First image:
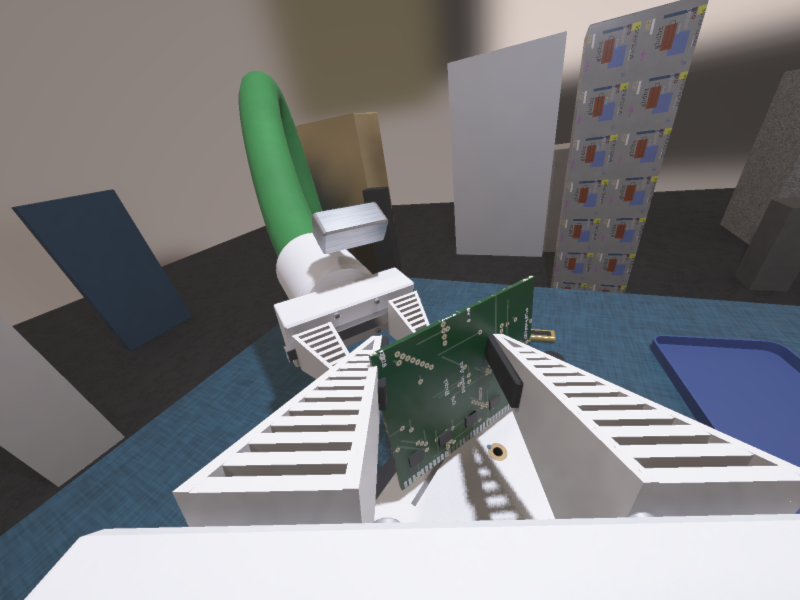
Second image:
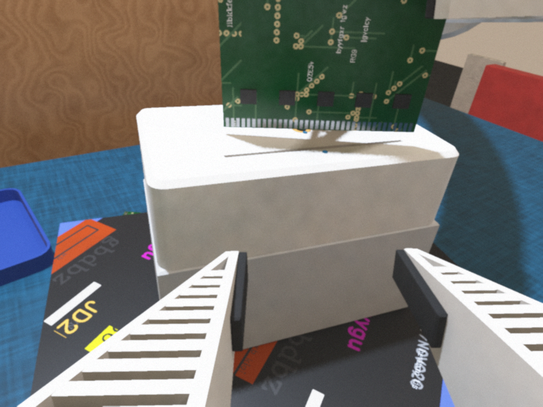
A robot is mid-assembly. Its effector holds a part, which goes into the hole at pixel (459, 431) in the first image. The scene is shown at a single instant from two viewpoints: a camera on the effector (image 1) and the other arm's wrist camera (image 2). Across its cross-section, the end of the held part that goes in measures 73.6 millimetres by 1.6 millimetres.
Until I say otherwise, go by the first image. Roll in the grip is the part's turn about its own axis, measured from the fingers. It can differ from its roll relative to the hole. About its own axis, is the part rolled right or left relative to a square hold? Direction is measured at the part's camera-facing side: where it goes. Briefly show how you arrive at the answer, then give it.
Across its leading end, its midline runs from [404, 486] to [523, 396]
Square in the fingers, that would run from [391, 445] to [552, 427]
So it's rolled about 32° right
Answer: right
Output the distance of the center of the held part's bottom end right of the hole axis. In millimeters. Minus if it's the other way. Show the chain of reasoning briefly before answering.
Leading end at [471, 436], hole at [459, 431]
Gap along the axis ≈ 4.4 mm
Pushed straight in, it lands at [471, 442]
Its miss has a component of 11.6 px right
Scale that way ≈ 2.25 px/mm
Offset = 11.6 / 2.25 = 5.2 mm
Answer: 5.2
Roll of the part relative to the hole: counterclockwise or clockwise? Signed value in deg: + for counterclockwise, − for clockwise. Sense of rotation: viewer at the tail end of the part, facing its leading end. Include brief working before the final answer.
Across its leading end, its midline runs from [404, 486] to [523, 396]
Matched to the hole, that would run from [426, 509] to [501, 386]
So it's rolled about 19° clockwise
Answer: -19
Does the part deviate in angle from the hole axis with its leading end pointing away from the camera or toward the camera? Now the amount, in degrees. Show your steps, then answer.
Leading end at [471, 436]
50 mm back along its center line: [466, 342]
If it were straight, that would be at [468, 348]
The difference has a component of 6.4 px away from the camera
At about 1.83 px/mm, that's 6.4 / 1.83 = 3.5 mm
Its tail end leans asin(3.5 / 50) = 4° that way, so its leading end points toward the camera
Answer: toward, 4 deg
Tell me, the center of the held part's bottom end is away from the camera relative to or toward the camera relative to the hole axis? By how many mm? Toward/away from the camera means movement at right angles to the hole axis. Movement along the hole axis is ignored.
toward, 5.4 mm
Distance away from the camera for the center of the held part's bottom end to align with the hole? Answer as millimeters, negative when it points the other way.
5.4
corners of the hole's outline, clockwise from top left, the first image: [488, 379], [492, 381], [416, 504], [412, 500]
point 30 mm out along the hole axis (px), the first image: [456, 385]
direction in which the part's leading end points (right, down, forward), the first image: [0.15, 0.89, 0.43]
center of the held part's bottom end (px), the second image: [319, 129]
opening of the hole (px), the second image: [320, 147]
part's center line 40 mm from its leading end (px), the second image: [332, 15]
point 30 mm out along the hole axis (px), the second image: [333, 65]
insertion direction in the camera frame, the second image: [-0.07, 0.83, 0.55]
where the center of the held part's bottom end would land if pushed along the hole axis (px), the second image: [317, 139]
